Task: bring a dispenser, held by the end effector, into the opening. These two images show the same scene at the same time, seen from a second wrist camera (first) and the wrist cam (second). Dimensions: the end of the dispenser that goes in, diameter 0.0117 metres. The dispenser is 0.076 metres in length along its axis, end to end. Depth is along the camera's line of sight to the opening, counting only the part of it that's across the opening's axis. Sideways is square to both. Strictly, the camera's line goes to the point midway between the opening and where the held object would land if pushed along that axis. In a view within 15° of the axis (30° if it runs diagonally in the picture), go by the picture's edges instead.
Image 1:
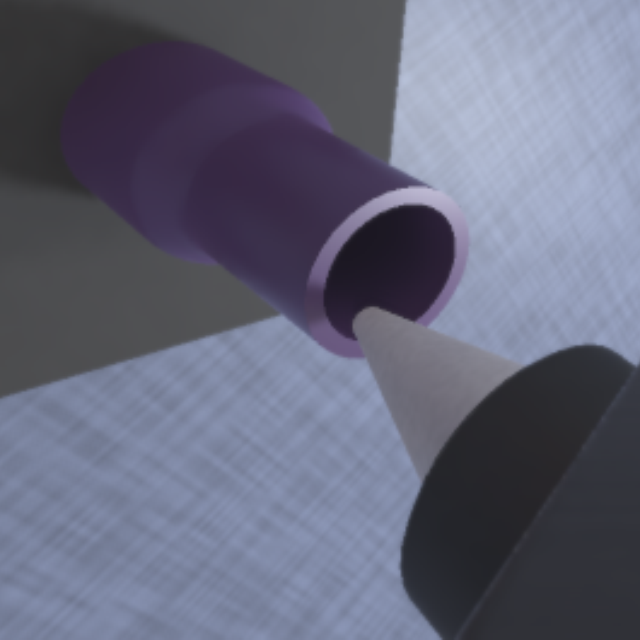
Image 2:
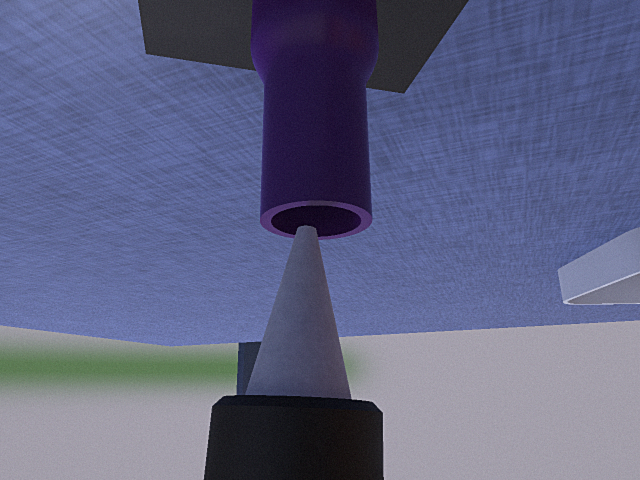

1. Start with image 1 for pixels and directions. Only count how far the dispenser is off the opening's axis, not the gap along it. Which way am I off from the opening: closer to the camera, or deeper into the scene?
Closer to the camera.
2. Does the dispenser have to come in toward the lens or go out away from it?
out
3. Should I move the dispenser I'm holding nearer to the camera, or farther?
I should move it farther.
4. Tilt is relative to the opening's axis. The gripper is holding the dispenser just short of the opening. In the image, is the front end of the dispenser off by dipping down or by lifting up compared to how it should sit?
up
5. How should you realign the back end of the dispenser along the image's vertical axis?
Tilt it up
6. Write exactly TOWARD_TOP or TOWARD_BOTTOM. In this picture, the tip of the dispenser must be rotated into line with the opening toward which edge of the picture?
TOWARD_BOTTOM
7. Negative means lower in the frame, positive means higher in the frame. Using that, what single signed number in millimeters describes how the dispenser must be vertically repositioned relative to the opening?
+4.1 mm
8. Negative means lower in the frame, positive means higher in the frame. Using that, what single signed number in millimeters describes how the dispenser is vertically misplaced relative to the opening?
-4.1 mm
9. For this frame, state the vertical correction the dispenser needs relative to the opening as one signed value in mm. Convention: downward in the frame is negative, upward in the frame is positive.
+4.1 mm
